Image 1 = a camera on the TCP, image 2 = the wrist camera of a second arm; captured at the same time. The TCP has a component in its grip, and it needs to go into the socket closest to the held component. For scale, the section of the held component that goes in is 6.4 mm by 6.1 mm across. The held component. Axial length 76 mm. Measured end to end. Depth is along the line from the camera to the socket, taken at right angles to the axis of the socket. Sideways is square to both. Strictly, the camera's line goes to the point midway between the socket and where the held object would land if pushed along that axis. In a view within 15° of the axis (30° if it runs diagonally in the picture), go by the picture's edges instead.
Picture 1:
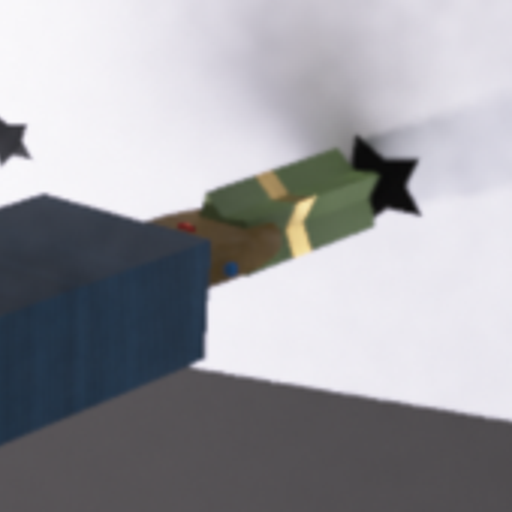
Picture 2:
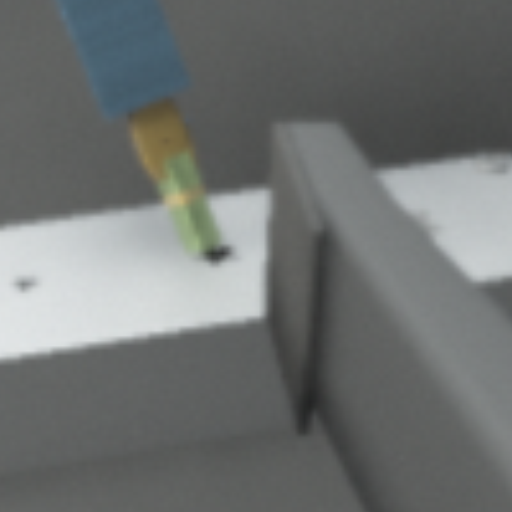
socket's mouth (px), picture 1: (376, 182)
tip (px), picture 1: (347, 192)
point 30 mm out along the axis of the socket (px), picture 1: (213, 429)
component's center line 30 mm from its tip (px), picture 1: (69, 293)
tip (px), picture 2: (206, 247)
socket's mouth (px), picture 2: (216, 254)
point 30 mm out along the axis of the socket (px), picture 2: (204, 76)
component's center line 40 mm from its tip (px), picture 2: (111, 11)
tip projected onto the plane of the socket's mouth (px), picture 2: (207, 256)
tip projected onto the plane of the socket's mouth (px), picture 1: (355, 180)

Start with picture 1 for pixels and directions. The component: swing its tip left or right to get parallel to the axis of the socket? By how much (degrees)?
left, 21°

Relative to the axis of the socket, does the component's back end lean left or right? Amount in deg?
left, 21°

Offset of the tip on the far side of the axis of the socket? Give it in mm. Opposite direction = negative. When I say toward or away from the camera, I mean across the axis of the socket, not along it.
1

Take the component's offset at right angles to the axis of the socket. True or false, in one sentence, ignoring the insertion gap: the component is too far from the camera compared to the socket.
True, it is too far from the camera.

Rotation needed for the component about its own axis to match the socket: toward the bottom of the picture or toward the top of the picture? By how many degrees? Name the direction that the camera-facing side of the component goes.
0°

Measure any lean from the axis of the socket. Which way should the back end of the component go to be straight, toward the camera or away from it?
Away from the camera, by 7°.

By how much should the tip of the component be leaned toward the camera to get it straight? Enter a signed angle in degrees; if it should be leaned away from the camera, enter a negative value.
7°

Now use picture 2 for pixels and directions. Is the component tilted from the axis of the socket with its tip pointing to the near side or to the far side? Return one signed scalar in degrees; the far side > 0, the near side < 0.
-13
